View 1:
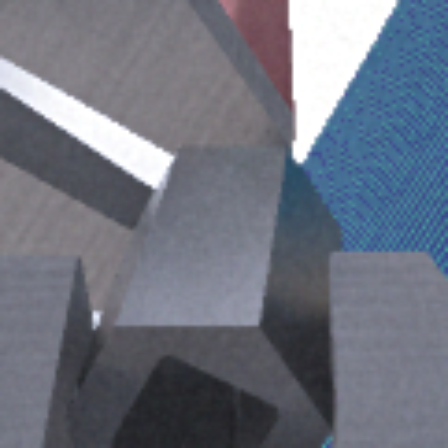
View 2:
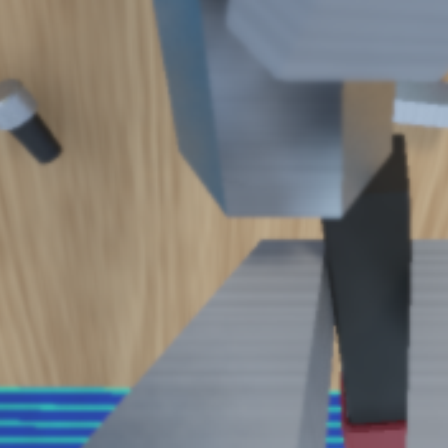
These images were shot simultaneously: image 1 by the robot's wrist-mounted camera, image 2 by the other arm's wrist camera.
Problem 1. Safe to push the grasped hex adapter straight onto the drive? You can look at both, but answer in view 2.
Not yet. Tilt the grasped hex adapter's rear end 5 degrees to the left and 2 degrees further from the camera, pivoting on its leading end. Shift the grasped hex adapter 7.5 mm to the right and 2.6 mm further from the camera. Then push it straight on.
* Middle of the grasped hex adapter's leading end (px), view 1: (237, 229)
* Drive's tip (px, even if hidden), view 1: (233, 283)
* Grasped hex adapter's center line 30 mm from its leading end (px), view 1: (200, 400)
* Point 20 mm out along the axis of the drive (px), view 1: (226, 377)
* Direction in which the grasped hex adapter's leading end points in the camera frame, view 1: [0.06, -0.48, 0.87]
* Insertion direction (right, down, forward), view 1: [-0.01, -0.43, 0.90]
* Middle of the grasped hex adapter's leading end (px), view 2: (286, 154)
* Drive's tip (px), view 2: (362, 163)
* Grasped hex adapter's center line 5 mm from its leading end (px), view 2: (284, 114)
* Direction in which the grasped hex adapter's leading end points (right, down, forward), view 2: [-0.09, 0.66, 0.75]
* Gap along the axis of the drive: 4.5 mm
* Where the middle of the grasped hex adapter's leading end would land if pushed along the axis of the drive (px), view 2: (292, 188)
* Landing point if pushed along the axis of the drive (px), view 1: (239, 212)
